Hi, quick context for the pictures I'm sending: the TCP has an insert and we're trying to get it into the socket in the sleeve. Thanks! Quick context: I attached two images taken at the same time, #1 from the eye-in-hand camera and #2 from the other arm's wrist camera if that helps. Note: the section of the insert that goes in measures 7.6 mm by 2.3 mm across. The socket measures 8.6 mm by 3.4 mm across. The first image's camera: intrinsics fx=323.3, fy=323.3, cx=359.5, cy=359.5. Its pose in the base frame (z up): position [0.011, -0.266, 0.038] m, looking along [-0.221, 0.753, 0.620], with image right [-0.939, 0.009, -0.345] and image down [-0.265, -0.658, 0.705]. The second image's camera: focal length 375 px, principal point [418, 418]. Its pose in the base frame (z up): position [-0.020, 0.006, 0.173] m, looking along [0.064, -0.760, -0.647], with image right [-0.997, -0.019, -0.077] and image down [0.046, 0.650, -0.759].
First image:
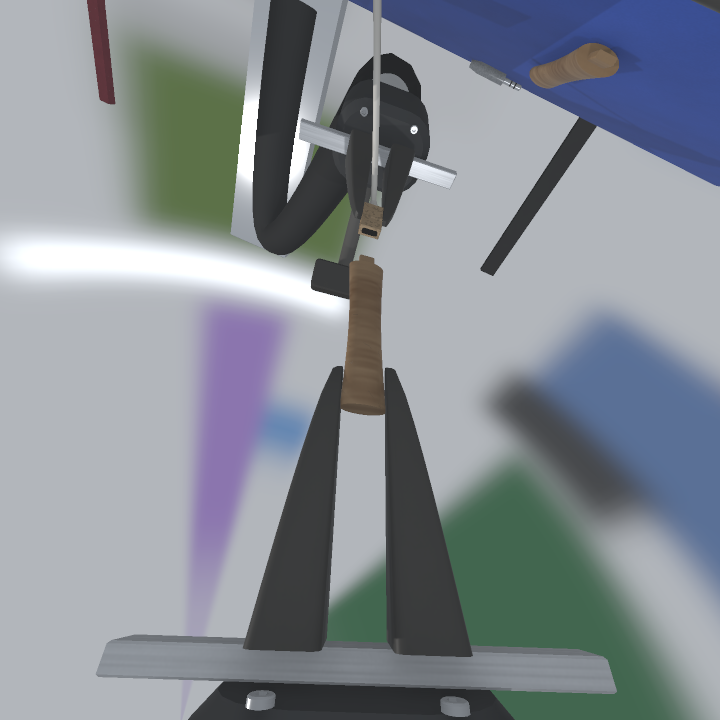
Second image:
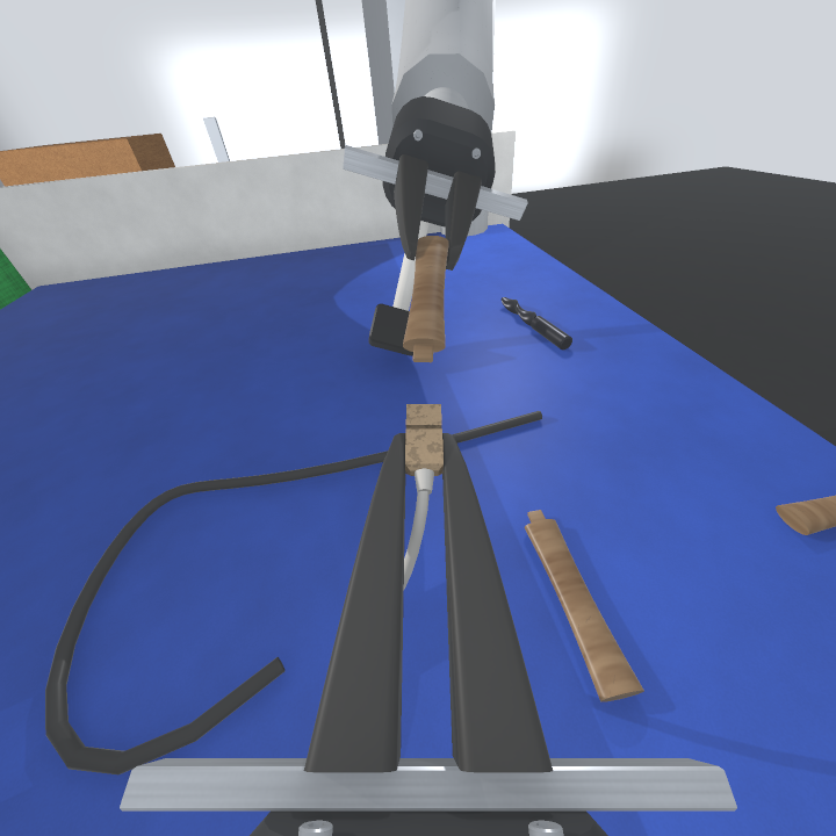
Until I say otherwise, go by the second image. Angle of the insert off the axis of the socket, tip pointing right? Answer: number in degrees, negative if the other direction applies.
-4

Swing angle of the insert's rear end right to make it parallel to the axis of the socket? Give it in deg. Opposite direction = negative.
-4

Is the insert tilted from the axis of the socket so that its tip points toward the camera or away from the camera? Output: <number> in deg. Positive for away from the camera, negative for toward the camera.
0

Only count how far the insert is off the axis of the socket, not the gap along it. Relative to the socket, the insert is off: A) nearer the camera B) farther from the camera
B

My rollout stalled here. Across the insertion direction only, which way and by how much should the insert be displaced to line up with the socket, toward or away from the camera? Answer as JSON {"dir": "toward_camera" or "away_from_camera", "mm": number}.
{"dir": "toward_camera", "mm": 1.6}

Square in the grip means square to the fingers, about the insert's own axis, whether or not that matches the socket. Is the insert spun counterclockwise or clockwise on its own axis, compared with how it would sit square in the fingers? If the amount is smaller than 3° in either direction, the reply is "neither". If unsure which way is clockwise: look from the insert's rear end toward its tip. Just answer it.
Clockwise
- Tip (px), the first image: [366, 257]
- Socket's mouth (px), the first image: [369, 232]
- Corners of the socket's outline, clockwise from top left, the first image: [362, 227], [378, 231], [376, 237], [360, 232]
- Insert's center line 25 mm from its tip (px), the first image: [365, 294]
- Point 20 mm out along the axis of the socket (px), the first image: [366, 255]
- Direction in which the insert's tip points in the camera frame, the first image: [0.03, -0.82, 0.57]
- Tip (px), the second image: [422, 360]
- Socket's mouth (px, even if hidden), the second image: [423, 408]
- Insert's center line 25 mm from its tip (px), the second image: [426, 316]
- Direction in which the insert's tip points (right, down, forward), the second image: [-0.07, 0.81, -0.58]
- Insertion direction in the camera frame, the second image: [0.00, 0.81, -0.58]
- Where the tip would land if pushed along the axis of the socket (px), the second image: [423, 411]
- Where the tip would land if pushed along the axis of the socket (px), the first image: [370, 229]
